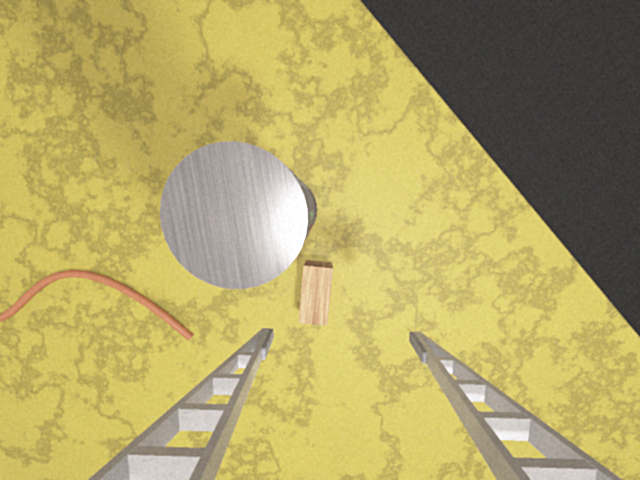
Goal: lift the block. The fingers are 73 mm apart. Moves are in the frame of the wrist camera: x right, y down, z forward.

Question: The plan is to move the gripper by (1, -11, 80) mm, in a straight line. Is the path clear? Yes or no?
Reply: Yes
